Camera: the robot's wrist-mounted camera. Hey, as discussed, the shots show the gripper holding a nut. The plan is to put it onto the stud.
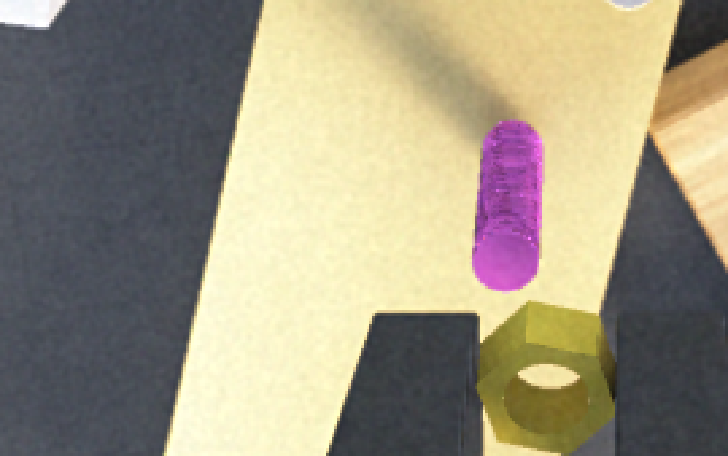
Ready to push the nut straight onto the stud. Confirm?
No. Tilt the nut's back end 7 deg toward the viewer, pivoting on its leading end. Shift the nut 0.39 cm to the left and 0.12 cm toward the viewer. Then slide it straight on.
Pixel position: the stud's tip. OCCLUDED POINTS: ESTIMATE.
[505, 262]
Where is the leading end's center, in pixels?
[549, 353]
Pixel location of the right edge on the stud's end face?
[539, 263]
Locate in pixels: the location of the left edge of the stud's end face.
[471, 261]
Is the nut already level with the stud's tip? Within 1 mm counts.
No
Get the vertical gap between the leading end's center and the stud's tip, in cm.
1.13 cm
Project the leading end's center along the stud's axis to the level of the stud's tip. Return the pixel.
[551, 276]
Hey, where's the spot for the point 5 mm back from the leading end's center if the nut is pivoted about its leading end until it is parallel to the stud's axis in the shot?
[549, 391]
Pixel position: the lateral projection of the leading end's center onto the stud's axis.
[500, 338]
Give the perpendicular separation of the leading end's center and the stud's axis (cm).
0.41 cm
